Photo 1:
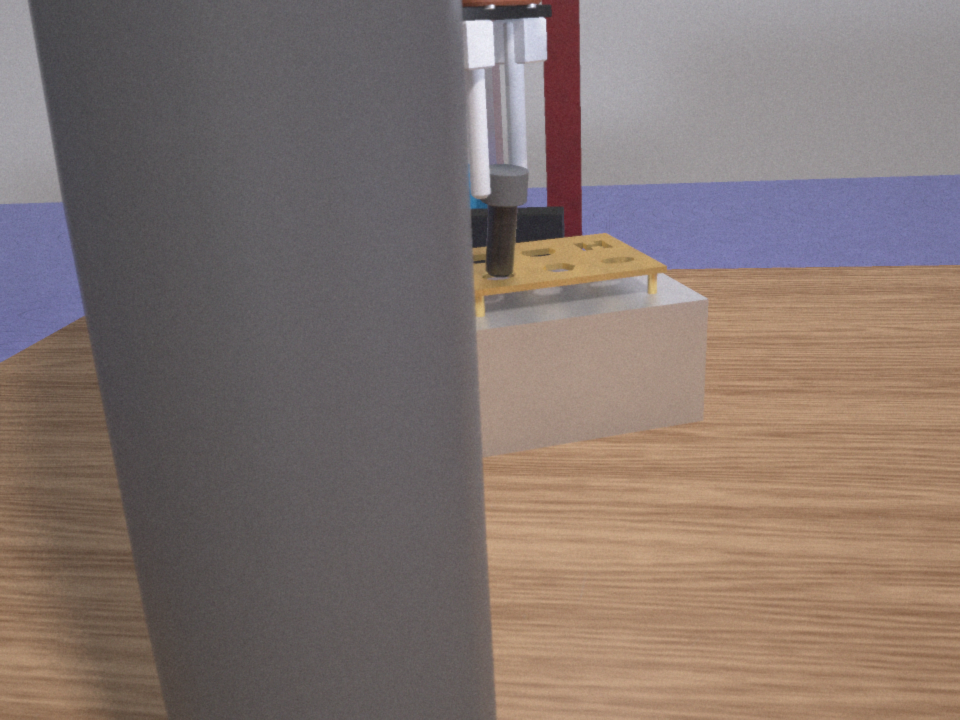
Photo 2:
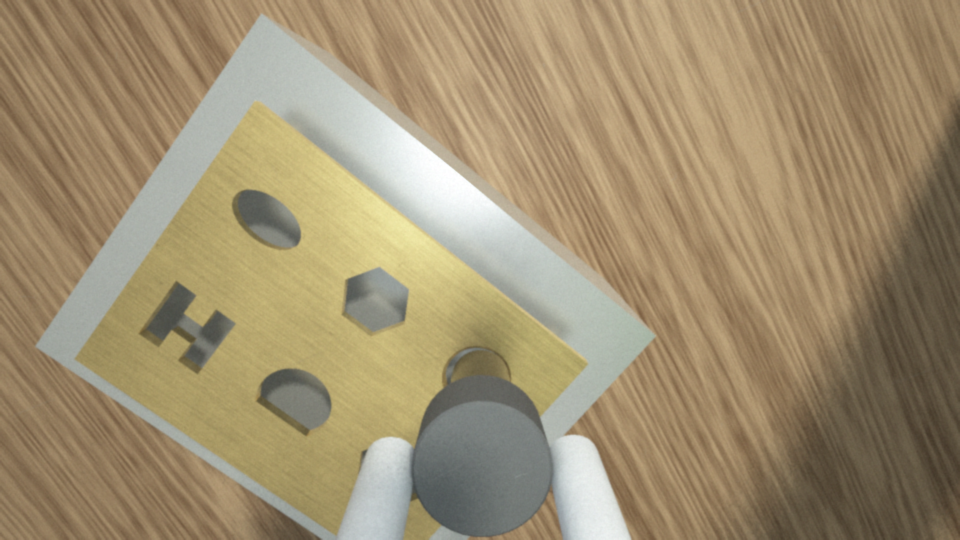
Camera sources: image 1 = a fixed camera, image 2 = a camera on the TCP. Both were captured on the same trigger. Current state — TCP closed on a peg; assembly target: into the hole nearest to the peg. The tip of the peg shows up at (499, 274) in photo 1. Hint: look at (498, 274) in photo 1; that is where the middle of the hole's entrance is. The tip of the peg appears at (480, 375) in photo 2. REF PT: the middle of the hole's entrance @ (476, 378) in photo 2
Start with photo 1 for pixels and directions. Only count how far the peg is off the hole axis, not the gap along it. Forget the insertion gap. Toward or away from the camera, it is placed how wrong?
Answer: Too much toward the camera
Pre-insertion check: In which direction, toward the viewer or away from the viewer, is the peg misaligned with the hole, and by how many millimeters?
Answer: Toward the viewer, 1.5 mm
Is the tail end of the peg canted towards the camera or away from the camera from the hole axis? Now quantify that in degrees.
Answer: 4° towards
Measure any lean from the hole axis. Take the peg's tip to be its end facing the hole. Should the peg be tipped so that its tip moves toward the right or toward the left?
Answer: Its tip should move toward the right.
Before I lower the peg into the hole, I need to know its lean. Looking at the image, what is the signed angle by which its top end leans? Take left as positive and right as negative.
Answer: -6°
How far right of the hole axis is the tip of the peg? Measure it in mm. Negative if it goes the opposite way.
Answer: 0.4
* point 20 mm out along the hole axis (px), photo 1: (496, 237)
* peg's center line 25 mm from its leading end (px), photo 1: (501, 227)
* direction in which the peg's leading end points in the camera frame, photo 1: [-0.04, 0.90, 0.42]
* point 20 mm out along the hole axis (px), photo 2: (476, 414)
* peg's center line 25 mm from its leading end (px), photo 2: (480, 408)
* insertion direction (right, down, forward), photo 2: [0.00, -0.22, 0.98]
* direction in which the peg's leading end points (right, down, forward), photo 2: [-0.01, -0.10, 1.00]
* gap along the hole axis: 0.8 mm
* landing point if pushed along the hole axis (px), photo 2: (480, 374)
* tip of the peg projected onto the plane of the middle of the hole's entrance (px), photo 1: (499, 275)
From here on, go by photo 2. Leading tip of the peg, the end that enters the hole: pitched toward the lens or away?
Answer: Away
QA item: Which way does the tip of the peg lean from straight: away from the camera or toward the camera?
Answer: The tip leans 7° away from the camera.
